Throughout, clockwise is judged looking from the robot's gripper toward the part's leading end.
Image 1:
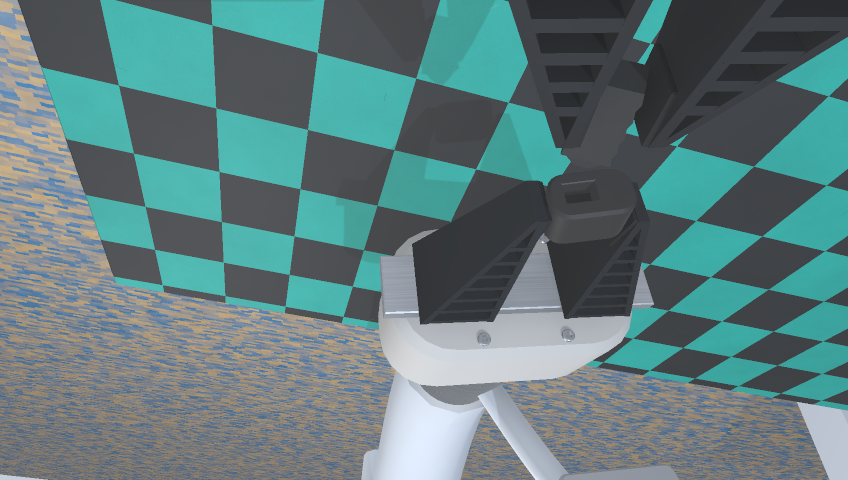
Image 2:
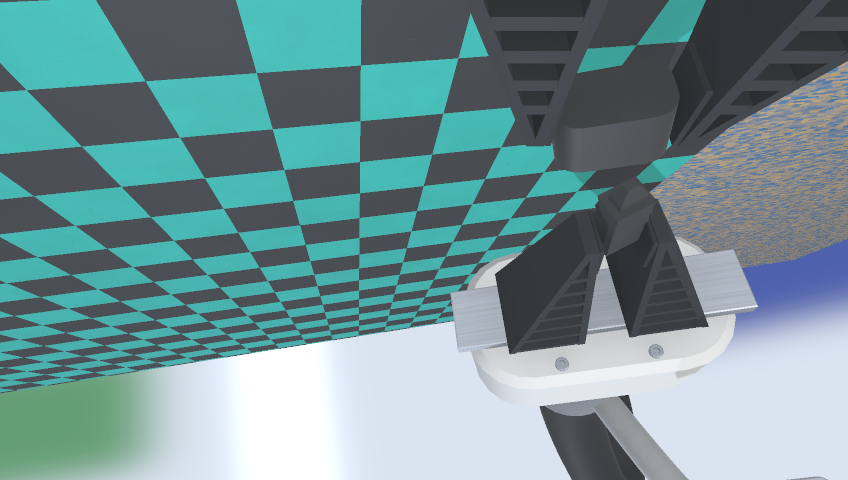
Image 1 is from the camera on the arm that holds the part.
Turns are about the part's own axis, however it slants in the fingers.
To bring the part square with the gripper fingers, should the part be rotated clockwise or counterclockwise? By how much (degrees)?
20 degrees counterclockwise

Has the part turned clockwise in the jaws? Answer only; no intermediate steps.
Yes

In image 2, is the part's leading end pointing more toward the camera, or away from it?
Toward
